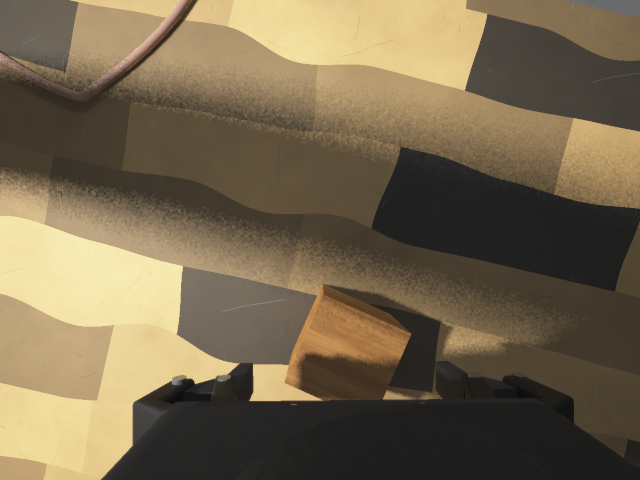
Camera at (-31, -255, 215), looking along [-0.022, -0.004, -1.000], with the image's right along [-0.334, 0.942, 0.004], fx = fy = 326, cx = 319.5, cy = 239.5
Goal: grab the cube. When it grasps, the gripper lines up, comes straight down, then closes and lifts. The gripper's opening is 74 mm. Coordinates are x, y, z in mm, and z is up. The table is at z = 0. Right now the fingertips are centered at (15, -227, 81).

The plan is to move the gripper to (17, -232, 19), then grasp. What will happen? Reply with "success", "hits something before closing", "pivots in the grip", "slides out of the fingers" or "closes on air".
hits something before closing

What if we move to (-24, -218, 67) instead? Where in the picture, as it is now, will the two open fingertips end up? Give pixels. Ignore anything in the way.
(308, 290) and (471, 288)
